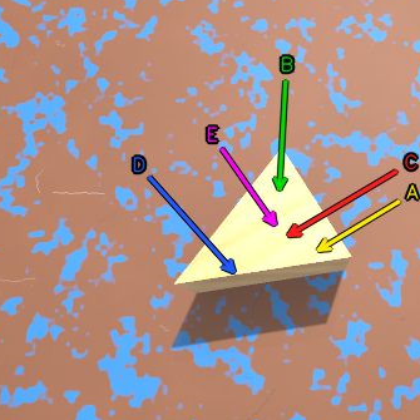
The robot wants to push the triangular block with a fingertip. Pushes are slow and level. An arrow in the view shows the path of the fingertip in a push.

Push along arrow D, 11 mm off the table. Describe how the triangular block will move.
It slides, and turns counterclockwise by about 25° (seen from above).
